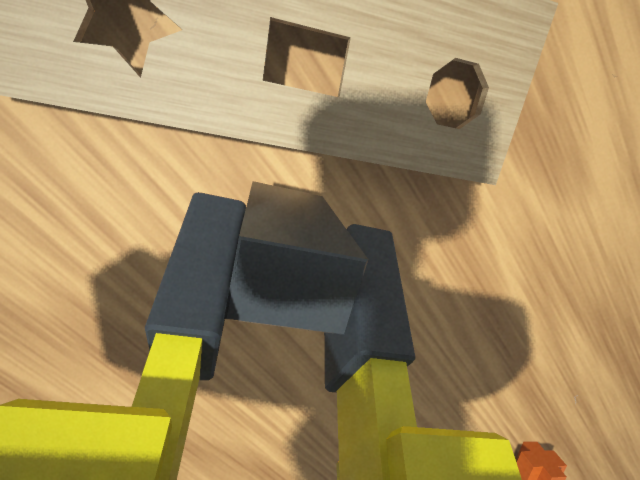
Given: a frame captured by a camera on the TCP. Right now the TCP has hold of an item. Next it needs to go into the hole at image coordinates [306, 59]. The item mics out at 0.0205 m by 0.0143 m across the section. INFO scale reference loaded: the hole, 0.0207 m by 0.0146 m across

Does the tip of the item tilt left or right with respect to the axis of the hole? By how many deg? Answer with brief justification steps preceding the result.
Tip at [283, 212]
30 mm back along its center line: [289, 247]
If it were straight, that would be at [289, 247]
The difference has a component of 0.0 px left
At about 4.74 px/mm, that's 0.0 / 4.74 = 0.0 mm
Its top leans asin(0.0 / 30) = 0° that way
Answer: 0°
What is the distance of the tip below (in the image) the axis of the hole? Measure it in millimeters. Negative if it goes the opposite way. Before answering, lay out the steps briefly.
Tip at [283, 212], hole at [306, 59]
Gap along the axis ≈ 0.2 mm
Pushed straight in, it lands at [283, 212]
Its miss has a component of 152.1 px toward the bottom of the picture
Scale that way ≈ 3.77 px/mm
Offset = 152.1 / 3.77 = 40.3 mm
Answer: +40.3
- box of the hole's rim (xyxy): [262, 16, 350, 97]
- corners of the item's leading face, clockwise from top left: [252, 180], [322, 195], [311, 240], [243, 228]
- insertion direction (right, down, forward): [-0.14, -0.33, 0.93]
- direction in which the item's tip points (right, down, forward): [-0.14, -0.33, 0.93]
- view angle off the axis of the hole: 11°
